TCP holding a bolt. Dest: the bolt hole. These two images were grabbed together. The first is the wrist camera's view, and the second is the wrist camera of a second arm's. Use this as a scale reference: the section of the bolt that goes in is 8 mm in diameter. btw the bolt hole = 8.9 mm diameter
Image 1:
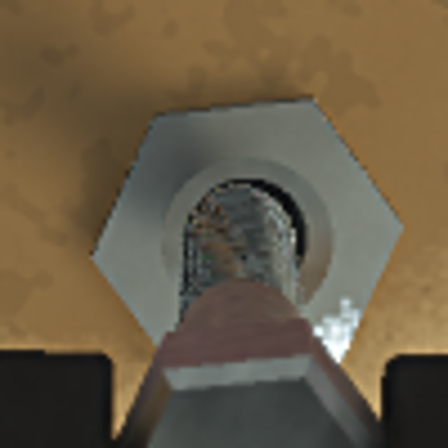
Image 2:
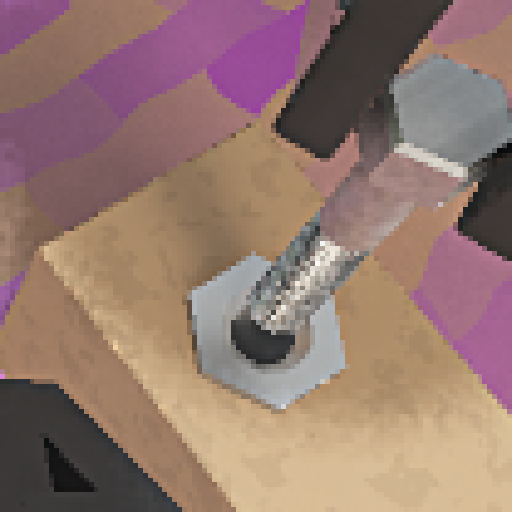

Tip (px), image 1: (237, 238)
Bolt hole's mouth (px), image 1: (247, 242)
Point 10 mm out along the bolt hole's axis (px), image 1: (251, 269)
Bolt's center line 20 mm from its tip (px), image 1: (241, 310)
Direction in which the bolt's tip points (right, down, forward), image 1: [0.00, -0.22, 0.98]
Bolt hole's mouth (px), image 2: (267, 329)
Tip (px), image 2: (277, 306)
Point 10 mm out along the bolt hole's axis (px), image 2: (293, 301)
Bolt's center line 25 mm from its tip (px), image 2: (344, 231)
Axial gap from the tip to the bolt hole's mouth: 4.7 mm
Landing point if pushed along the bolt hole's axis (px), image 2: (265, 319)
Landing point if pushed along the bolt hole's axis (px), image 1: (236, 226)
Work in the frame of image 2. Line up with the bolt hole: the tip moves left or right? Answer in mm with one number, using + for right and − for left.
0.0
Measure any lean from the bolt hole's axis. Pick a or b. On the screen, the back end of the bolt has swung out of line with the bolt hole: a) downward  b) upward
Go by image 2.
a
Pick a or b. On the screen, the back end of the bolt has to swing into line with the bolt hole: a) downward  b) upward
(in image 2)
b
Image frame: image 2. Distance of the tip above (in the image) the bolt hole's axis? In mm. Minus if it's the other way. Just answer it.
1.5
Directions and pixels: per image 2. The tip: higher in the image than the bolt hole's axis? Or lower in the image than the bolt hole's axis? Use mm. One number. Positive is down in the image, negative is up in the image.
-1.5
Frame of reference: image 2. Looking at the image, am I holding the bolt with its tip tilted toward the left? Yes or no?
No
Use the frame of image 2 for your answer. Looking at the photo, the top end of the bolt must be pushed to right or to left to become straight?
right
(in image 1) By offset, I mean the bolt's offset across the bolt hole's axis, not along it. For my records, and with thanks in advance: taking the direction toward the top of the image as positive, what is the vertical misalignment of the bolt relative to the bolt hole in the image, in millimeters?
+1.2 mm
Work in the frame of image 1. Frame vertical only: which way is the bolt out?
Toward the top
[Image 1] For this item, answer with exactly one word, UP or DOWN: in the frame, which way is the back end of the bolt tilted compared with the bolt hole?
DOWN
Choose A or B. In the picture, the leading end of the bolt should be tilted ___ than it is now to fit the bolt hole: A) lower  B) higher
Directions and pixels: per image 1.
A
